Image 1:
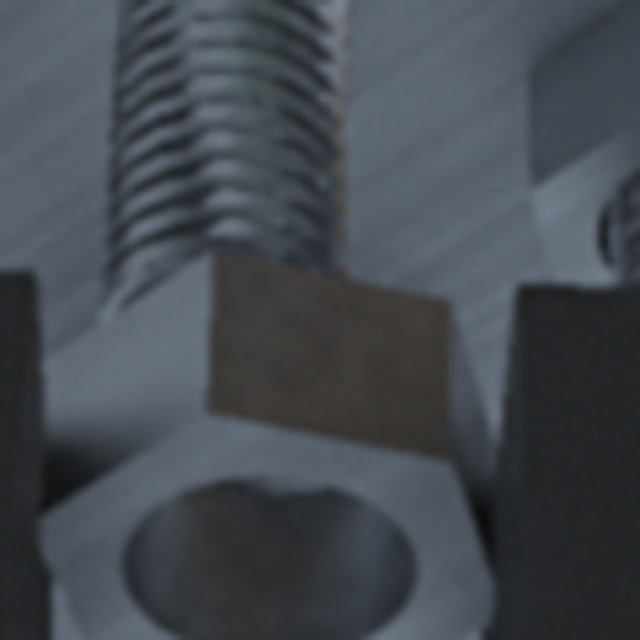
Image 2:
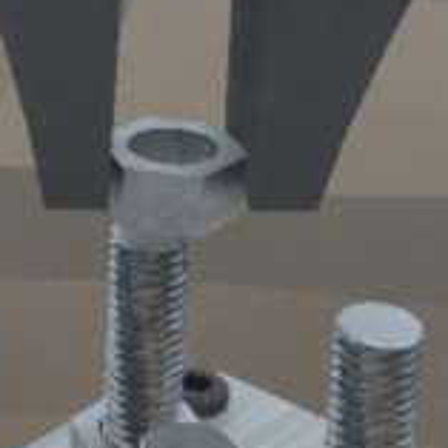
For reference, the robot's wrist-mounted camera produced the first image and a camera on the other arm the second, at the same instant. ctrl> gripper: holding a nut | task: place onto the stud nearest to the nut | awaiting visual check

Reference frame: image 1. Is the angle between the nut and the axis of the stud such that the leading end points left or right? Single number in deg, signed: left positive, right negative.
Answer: 0
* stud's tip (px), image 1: [221, 344]
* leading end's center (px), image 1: [274, 400]
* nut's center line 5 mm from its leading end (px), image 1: [269, 568]
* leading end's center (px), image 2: [169, 209]
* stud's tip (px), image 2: [150, 229]
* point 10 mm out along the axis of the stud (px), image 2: [156, 105]
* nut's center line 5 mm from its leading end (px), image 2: [172, 147]
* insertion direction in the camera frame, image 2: [0.00, 0.94, 0.33]
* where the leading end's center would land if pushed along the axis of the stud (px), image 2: [168, 229]
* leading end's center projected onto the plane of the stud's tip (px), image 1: [275, 346]
